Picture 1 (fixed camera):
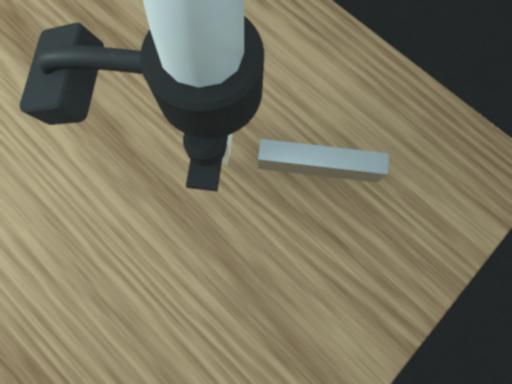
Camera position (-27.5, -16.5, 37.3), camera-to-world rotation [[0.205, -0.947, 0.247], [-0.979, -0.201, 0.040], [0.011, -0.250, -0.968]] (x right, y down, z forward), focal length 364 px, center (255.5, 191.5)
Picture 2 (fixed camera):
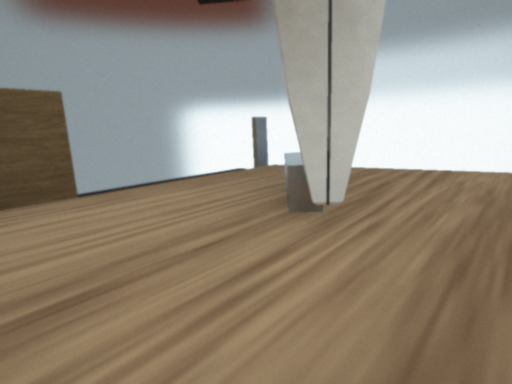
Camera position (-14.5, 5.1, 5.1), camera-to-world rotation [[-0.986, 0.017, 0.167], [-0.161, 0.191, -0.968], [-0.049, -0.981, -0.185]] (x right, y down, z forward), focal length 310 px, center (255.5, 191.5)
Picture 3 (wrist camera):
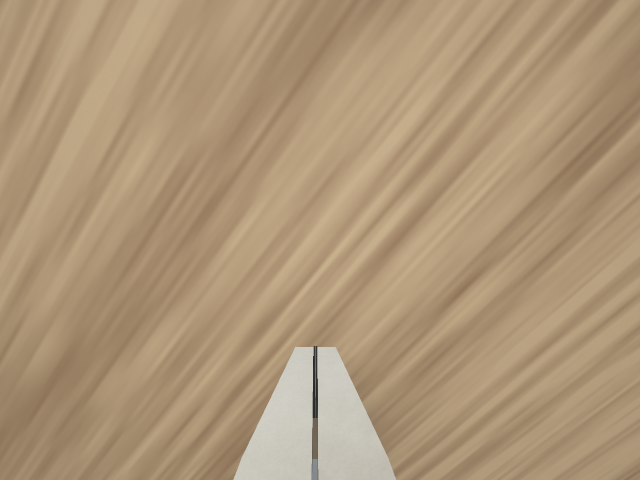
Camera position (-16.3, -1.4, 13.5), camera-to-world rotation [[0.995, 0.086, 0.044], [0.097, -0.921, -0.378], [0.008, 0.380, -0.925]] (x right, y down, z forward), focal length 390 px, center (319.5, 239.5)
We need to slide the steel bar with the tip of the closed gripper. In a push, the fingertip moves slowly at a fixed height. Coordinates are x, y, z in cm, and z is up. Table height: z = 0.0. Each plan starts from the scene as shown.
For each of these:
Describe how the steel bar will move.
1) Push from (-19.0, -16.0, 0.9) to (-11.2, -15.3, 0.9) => It slides, and turns clockwise by about 35° (seen from above).
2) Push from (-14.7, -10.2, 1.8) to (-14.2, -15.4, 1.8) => It slides along with almost no turn.
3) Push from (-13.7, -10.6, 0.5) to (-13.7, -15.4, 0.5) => It slides along with almost no turn.
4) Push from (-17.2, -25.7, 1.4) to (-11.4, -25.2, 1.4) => It slides, and turns counterclockwise by about 30° (seen from above).
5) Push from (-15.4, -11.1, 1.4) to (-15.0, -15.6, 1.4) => It slides along with almost no turn.
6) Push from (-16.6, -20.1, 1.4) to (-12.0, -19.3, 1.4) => It slides, and turns clockwise by about 35° (seen from above).
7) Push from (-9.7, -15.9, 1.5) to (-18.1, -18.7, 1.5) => It slides, and turns counterclockwise by about 50° (seen from above).
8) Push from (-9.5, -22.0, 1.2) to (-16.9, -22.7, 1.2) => It slides, and turns clockwise by about 45° (seen from above).
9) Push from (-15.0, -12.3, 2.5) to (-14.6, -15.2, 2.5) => It slides along with almost no turn.
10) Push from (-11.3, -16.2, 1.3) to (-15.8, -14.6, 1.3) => It slides, and turns counterclockwise by about 25° (seen from above).
